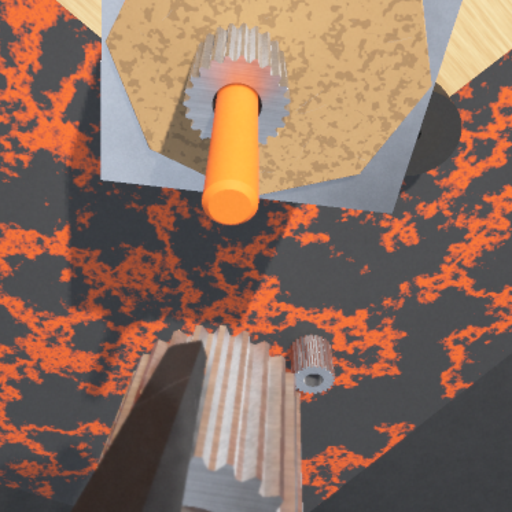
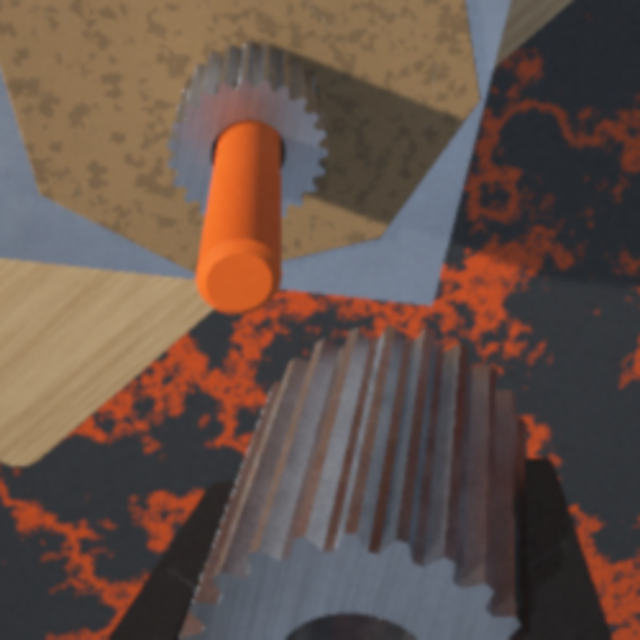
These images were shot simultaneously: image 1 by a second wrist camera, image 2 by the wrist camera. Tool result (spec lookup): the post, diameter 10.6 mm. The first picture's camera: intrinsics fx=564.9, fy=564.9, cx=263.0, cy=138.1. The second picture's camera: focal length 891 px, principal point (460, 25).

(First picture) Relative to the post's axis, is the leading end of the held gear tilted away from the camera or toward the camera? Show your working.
Leading end at (214, 398)
10 mm back along its center line: (205, 450)
If it were straight, that would be at (210, 462)
The difference has a component of 9.6 px toward the camera
At about 4.14 px/mm, that's 9.6 / 4.14 = 2.3 mm
Its tail end leans asin(2.3 / 10) = 13° that way, so its leading end points away from the camera
Answer: away
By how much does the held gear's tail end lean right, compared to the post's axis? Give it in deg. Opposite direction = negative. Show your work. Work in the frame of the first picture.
Leading end at (214, 398)
10 mm back along its center line: (205, 450)
If it were straight, that would be at (210, 462)
The difference has a component of 5.3 px left
At about 7.13 px/mm, that's 5.3 / 7.13 = 0.7 mm
Its tail end leans asin(0.7 / 10) = 4° that way, so its leading end points right
Answer: -4
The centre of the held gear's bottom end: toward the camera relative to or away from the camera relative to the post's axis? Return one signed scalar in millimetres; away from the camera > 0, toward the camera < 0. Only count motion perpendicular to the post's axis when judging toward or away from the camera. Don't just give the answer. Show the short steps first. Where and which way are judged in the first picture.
The first picture: leading end at (214, 398), post at (229, 207)
The second picture: leading end at (393, 441), post at (239, 282)
Let g be the gap along the axis, d the offset away from the first picture's camera, and s the offset to the right in the first picture
s ≈ -0.2 mm
In the first picture it looks 29.9 mm out along the axis: 0.6 g + 0.8 d = 29.9
In the second picture it looks 16.1 mm across the axis (right is positive): 1.0 d + 0.06 s = 16.1
Solving: g = 28.4 mm, d = 16.1 mm
Answer: +16.1
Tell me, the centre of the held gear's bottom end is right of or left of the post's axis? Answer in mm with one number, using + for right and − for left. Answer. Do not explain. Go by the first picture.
-0.2
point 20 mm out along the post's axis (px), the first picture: (224, 285)
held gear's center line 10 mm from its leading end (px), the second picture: (380, 523)
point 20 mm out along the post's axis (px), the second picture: (231, 382)
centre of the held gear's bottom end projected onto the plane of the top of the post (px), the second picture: (366, 291)
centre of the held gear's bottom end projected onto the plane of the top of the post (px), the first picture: (224, 271)
